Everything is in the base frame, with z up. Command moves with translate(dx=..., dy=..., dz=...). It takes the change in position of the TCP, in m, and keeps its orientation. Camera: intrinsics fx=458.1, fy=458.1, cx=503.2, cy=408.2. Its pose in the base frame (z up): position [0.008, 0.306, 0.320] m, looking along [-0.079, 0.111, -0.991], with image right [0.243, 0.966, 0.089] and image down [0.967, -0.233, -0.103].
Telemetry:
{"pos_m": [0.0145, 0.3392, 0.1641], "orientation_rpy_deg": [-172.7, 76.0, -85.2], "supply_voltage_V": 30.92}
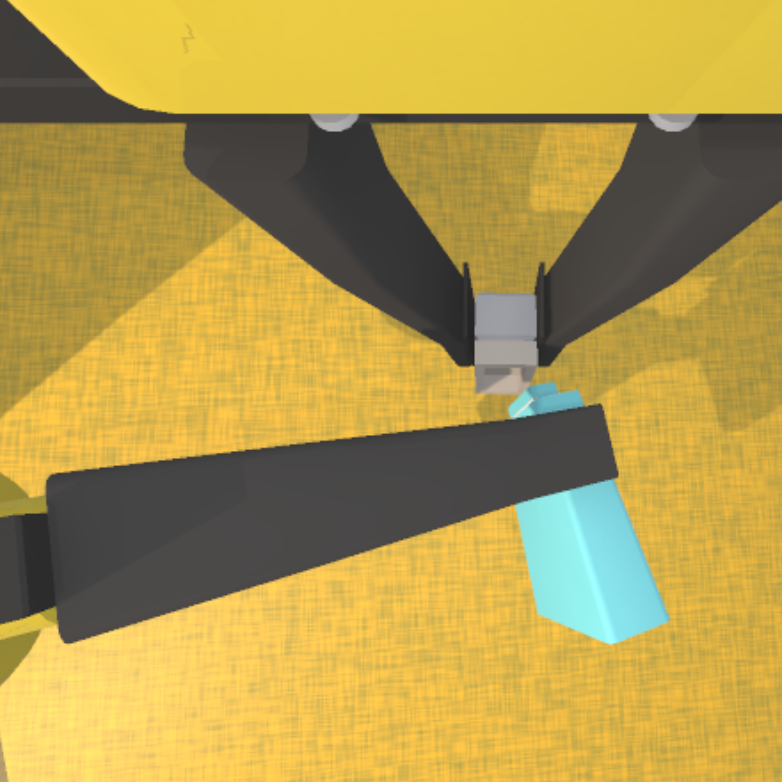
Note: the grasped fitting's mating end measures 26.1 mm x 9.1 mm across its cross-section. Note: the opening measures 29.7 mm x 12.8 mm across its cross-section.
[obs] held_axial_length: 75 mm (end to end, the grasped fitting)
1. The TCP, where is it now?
[0.0145, 0.3392, 0.1641]
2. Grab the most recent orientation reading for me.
[-172.7, 76.0, -85.2]
